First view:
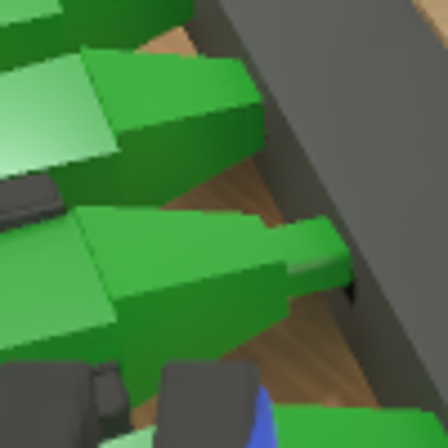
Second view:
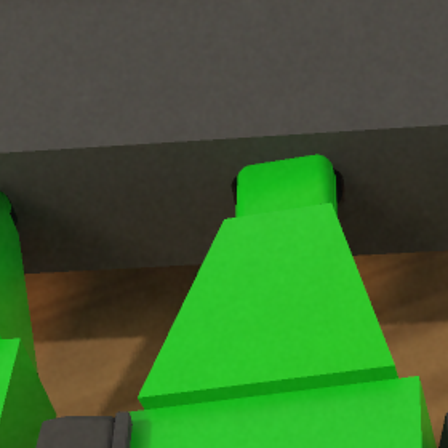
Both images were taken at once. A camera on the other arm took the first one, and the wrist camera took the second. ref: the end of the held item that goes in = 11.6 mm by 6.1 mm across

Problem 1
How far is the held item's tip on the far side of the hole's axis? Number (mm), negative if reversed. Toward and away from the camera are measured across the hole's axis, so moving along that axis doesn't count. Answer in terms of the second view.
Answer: -3
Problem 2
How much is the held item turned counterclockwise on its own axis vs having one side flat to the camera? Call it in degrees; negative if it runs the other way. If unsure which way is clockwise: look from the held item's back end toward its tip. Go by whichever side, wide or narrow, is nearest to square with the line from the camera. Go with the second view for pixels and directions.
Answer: 13
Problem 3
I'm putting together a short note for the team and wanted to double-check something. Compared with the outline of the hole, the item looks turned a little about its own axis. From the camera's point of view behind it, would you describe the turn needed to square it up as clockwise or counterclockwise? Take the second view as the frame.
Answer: Clockwise
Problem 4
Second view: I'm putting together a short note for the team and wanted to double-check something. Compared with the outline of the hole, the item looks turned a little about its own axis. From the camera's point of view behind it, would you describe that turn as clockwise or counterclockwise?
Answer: Counterclockwise
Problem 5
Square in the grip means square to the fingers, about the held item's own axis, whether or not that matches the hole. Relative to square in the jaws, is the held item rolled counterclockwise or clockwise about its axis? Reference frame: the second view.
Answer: Counterclockwise
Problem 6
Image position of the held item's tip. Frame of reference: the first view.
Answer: (338, 249)
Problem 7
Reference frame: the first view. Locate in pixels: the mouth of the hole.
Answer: (338, 263)
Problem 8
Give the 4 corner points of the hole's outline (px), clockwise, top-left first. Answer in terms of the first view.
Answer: (323, 215), (355, 273), (354, 311), (323, 254)
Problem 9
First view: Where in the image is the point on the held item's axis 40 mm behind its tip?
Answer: (73, 313)
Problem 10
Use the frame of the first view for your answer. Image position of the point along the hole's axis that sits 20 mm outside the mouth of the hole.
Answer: (209, 294)
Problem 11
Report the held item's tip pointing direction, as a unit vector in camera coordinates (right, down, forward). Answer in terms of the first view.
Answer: [0.94, -0.25, 0.23]
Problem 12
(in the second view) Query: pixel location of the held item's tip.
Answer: (287, 176)
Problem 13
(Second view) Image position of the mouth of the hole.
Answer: (288, 192)
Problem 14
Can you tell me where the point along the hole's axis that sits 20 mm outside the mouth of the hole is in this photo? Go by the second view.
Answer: (288, 321)
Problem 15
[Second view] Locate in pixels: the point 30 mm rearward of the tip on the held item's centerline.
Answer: (287, 384)
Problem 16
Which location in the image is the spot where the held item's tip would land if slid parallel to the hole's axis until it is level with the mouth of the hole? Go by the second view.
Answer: (287, 175)
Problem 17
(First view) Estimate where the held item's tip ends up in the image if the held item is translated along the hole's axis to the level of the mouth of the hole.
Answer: (339, 249)
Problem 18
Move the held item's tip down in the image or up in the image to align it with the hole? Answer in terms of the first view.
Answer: Down
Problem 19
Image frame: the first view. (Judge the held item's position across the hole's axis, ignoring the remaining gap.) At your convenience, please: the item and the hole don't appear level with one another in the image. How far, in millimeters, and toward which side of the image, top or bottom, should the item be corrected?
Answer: Toward the bottom, 2 mm
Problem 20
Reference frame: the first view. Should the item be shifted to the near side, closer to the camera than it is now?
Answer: No
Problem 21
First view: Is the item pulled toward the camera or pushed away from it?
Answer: pulled
